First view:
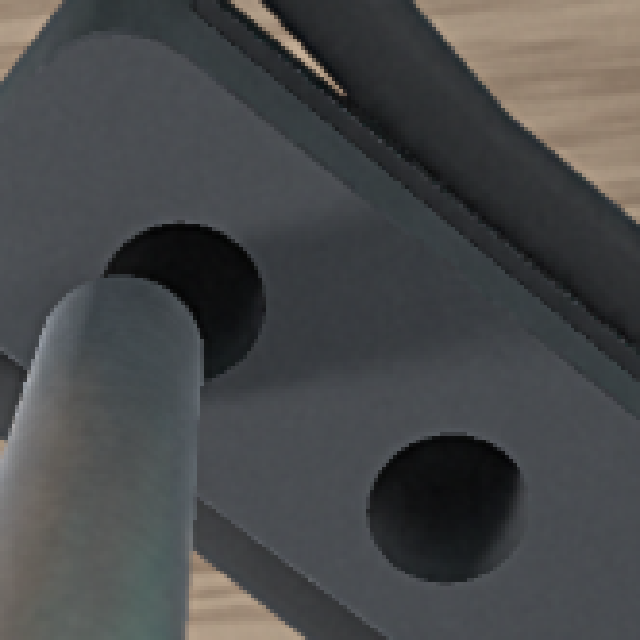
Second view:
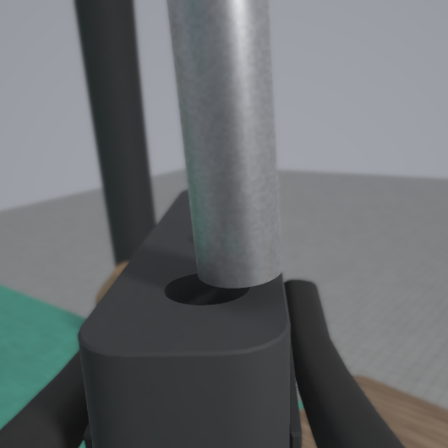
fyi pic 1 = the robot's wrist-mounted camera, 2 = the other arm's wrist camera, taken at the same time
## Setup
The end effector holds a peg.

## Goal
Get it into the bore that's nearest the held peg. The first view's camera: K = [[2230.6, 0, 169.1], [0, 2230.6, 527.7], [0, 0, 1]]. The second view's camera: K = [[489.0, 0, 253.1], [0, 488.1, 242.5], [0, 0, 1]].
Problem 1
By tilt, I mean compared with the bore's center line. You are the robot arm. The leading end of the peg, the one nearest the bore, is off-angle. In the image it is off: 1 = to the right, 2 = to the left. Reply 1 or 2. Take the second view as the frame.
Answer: 1
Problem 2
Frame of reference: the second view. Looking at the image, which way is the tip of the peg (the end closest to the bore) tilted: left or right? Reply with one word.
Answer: right
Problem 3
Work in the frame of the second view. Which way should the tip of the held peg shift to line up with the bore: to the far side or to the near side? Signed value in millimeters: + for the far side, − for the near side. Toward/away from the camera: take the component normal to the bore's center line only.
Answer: 1.6
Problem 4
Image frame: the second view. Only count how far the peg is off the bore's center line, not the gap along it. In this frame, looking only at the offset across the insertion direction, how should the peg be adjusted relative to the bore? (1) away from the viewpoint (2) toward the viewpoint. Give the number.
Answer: 1
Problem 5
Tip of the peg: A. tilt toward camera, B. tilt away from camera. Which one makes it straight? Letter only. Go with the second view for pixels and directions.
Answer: A
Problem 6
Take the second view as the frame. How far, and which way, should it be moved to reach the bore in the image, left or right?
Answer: 3.9 mm left
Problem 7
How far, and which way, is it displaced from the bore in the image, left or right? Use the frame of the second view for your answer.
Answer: 3.9 mm right
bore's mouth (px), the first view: (181, 304)
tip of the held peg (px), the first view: (121, 355)
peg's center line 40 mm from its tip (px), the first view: (73, 606)
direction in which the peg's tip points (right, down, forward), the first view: [0.03, -0.33, 0.94]
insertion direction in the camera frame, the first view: [0.02, -0.40, 0.92]
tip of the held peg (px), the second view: (240, 270)
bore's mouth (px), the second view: (207, 287)
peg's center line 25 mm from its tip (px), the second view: (220, 31)
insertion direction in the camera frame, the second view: [0.02, 0.96, 0.29]
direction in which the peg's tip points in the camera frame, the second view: [0.07, 0.94, 0.34]
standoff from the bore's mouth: 2.6 mm
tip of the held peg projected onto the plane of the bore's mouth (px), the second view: (240, 291)
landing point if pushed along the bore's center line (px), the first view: (123, 341)
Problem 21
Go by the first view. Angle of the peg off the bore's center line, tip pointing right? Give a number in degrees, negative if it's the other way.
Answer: 1
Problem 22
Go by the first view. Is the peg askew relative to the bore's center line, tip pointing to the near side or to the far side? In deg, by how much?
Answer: far side, 4°
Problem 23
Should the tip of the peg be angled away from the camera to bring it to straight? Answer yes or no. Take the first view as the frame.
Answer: no
